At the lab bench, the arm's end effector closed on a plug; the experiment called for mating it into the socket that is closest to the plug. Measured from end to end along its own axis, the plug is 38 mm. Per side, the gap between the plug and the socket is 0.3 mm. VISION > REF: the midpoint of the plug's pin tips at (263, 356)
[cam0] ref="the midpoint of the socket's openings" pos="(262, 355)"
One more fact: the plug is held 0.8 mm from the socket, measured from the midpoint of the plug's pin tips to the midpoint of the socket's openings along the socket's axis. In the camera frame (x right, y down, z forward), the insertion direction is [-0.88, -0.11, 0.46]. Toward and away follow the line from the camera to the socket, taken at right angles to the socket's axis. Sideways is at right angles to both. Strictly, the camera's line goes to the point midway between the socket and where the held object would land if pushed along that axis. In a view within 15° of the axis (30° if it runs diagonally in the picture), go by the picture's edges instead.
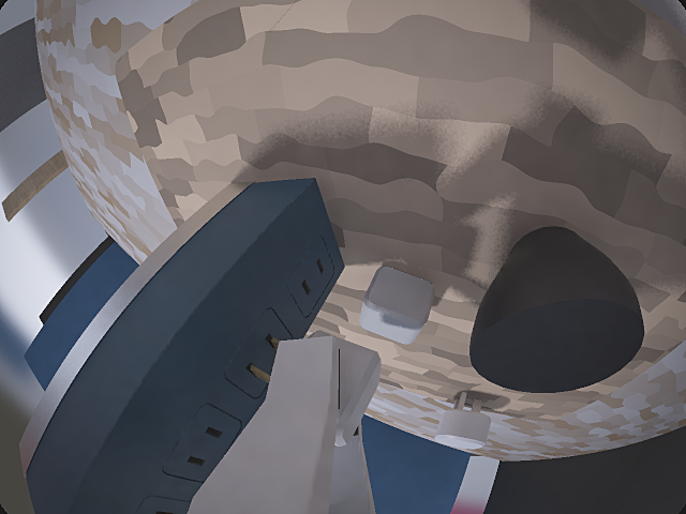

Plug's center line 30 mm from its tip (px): (339, 394)
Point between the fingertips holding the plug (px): (325, 374)
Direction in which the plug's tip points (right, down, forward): [-0.89, -0.24, 0.40]
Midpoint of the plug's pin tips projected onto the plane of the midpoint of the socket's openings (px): (262, 355)

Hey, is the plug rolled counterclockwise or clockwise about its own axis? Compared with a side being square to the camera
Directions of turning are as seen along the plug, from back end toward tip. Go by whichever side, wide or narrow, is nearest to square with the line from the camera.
Clockwise

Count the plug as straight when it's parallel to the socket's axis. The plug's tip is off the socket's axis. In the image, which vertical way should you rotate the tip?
Down

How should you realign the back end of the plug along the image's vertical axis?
Tilt it up

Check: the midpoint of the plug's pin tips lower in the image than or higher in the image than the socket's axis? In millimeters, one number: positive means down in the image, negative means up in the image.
0.1

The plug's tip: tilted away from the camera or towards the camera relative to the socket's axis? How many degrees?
Towards, 7°
